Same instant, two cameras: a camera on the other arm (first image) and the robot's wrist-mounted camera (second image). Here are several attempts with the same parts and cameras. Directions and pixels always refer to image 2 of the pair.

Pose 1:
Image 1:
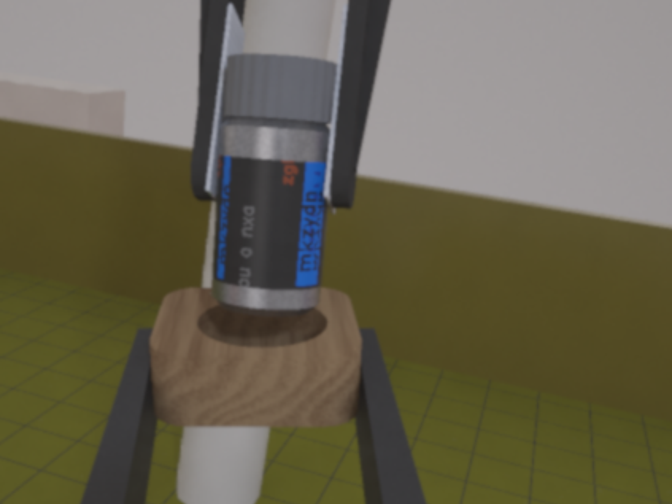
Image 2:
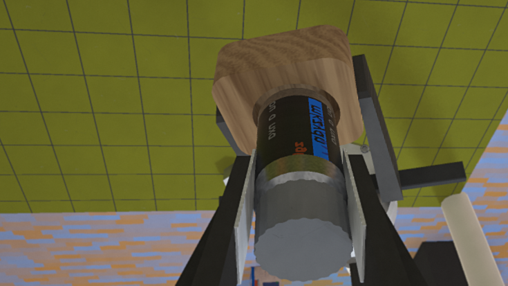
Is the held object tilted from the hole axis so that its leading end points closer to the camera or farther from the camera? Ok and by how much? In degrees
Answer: 10° farther
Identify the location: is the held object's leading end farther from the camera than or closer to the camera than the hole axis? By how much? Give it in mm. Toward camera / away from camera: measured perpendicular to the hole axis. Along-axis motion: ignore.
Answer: 2.6 mm closer

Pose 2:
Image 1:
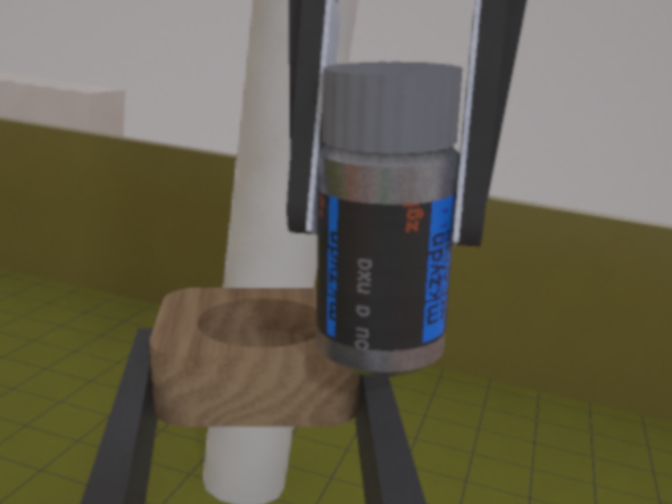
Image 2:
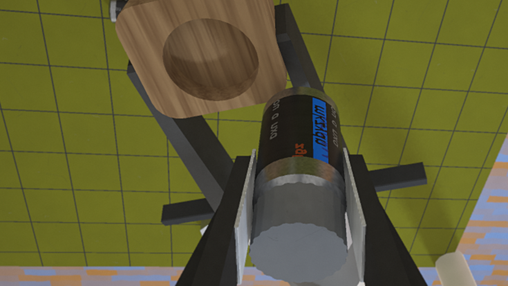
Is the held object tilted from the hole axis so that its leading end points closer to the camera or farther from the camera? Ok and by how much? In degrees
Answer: 1° closer
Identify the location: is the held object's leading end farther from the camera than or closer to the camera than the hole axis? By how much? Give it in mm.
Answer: 12.6 mm farther
